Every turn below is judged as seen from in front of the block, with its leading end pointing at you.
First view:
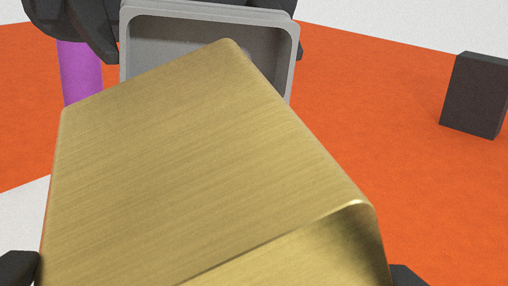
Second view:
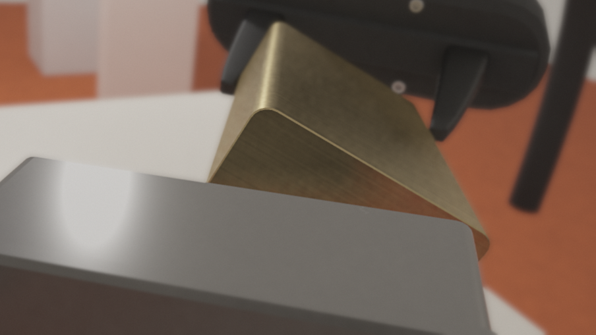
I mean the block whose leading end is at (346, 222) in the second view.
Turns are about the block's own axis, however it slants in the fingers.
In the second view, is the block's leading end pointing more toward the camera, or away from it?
toward
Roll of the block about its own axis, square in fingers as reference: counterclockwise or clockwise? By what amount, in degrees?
clockwise, 24°
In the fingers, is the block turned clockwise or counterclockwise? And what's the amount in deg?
clockwise, 24°
